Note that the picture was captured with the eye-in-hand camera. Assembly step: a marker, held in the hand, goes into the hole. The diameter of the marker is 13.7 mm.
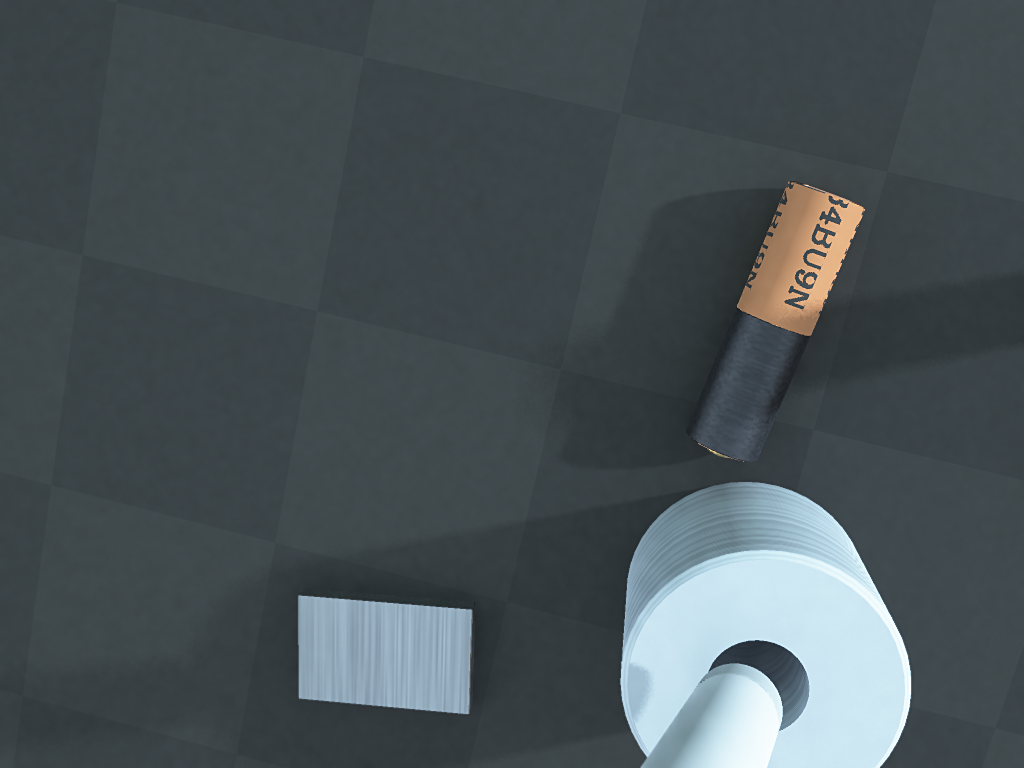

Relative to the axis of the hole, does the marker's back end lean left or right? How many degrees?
Left, 9°

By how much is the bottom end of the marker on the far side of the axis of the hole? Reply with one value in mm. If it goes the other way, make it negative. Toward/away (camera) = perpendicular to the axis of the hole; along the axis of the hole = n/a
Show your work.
Leading end at [738, 706], hole at [757, 688]
Gap along the axis ≈ 7.9 mm
Pushed straight in, it lands at [734, 683]
Its miss has a component of 7.0 px to the near side
Scale that way ≈ 5.75 px/mm
Offset = 7.0 / 5.75 = 1.2 mm
=> -1.2

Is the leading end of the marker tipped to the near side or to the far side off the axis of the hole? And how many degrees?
Far side, 14°

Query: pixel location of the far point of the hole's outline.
[765, 734]

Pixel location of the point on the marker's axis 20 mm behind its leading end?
[720, 741]

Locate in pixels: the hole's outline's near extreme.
[749, 640]

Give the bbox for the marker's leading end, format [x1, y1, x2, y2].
[700, 668, 776, 744]

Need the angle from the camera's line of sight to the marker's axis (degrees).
15°

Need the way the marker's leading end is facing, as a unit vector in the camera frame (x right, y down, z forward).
[0.31, 0.03, 0.95]
